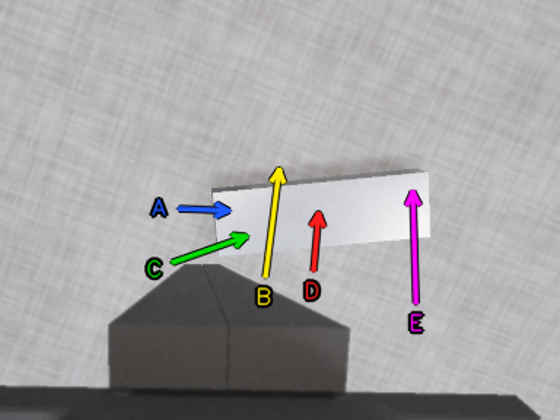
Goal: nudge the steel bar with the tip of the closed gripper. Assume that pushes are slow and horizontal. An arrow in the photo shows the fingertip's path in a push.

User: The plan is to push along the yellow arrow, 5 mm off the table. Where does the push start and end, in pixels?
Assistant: From (265, 275) to (279, 169)

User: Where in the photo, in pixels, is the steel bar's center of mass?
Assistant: (318, 212)

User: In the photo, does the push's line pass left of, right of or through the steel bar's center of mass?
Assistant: Left of it

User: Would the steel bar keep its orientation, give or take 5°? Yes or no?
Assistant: No
